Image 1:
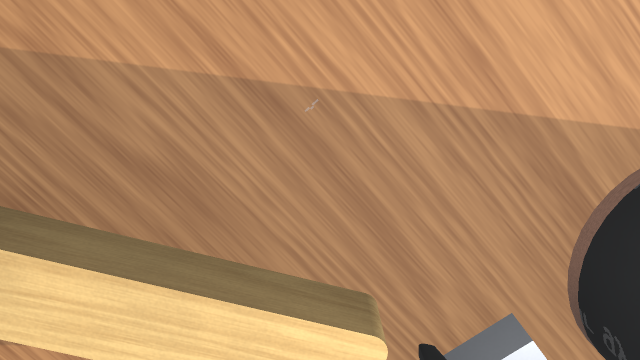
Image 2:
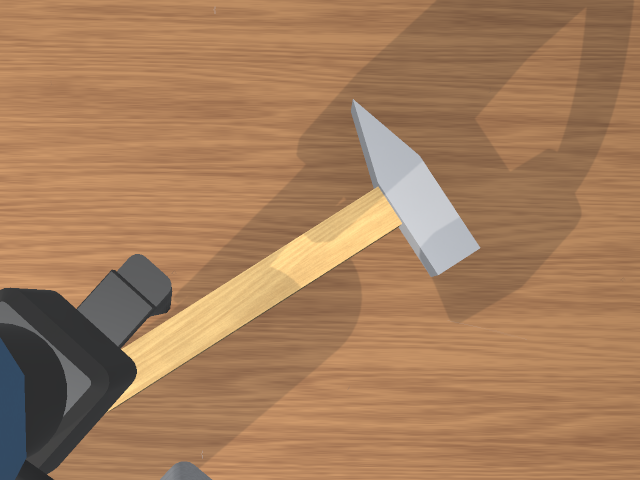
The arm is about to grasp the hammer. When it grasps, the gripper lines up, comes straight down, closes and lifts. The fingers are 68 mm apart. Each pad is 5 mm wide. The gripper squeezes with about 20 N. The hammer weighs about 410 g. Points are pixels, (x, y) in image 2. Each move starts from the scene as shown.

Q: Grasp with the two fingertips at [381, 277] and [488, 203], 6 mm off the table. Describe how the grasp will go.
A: It's held firmly, and lifts cleanly.

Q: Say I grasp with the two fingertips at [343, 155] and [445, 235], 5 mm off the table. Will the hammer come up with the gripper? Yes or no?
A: No

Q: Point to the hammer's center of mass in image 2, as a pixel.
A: [394, 210]
